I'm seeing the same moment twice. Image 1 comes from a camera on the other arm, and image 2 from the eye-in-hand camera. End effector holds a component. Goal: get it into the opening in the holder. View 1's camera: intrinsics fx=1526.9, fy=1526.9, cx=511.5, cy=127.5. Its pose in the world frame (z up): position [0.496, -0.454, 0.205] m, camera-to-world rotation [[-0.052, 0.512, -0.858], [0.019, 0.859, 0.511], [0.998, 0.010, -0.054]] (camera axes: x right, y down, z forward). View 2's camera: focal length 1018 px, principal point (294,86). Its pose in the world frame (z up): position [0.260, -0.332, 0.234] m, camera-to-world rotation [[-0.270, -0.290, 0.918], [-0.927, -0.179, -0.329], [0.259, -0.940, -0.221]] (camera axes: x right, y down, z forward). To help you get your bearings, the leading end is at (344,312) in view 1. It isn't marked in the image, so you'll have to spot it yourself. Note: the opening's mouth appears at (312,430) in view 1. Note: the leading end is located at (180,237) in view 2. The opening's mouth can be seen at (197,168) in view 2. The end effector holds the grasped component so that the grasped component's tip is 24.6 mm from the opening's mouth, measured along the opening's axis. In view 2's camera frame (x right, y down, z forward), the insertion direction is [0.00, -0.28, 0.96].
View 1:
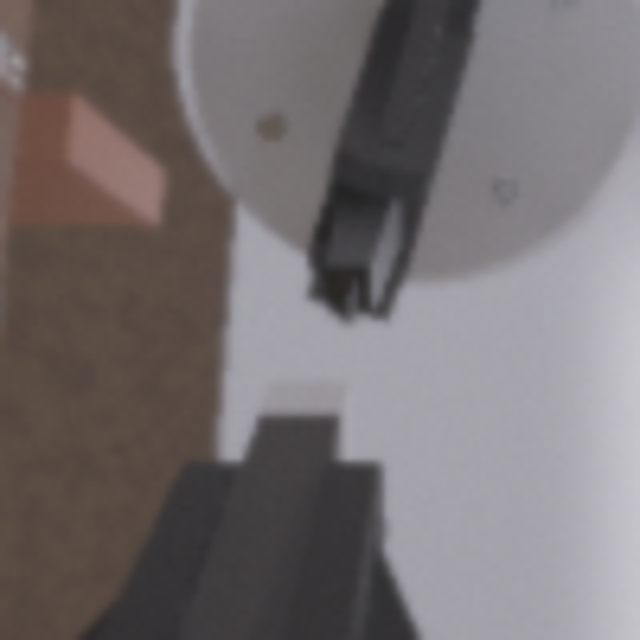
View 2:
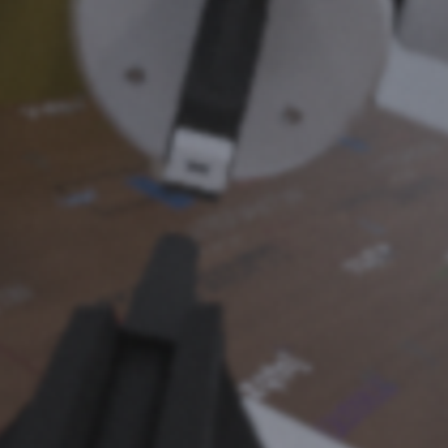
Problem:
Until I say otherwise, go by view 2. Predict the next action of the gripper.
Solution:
It's lined up and straight, so slide it straight in.
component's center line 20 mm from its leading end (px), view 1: (363,241)
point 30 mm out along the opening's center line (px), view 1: (351,291)
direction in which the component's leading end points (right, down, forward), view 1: [0.00, 0.26, -0.96]
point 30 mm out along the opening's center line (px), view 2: (176,254)
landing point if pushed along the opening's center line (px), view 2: (197,169)
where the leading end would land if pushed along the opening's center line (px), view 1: (311,430)
